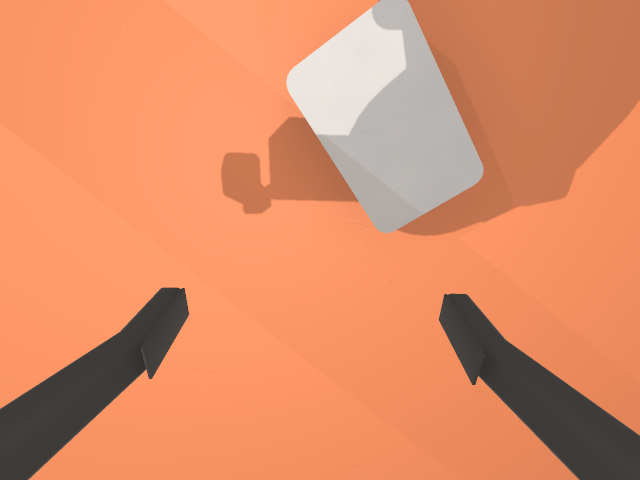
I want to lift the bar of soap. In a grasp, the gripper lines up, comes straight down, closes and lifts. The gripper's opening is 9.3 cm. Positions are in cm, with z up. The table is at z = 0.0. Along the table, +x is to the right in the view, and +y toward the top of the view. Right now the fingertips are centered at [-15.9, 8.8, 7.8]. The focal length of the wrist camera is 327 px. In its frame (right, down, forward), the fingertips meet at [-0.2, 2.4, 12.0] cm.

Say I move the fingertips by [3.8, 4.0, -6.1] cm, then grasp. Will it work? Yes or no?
Yes
